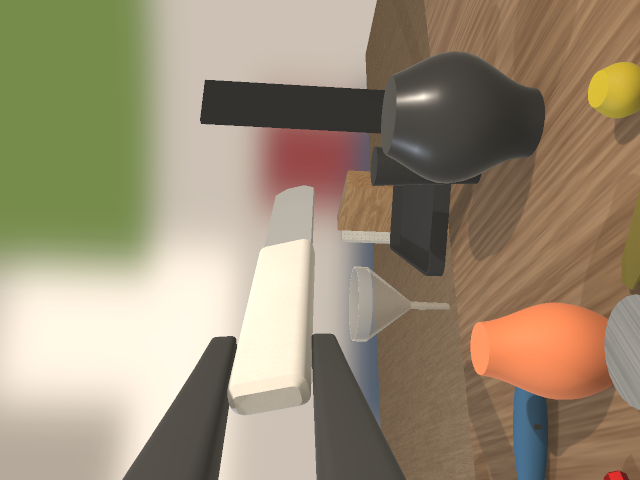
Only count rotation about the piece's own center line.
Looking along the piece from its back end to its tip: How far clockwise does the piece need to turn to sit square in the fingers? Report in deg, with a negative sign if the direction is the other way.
+12.8
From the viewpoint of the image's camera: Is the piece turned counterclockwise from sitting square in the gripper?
Yes
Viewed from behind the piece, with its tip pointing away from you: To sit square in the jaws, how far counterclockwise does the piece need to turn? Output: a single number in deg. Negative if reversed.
-12.8
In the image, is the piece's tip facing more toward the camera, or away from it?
Away
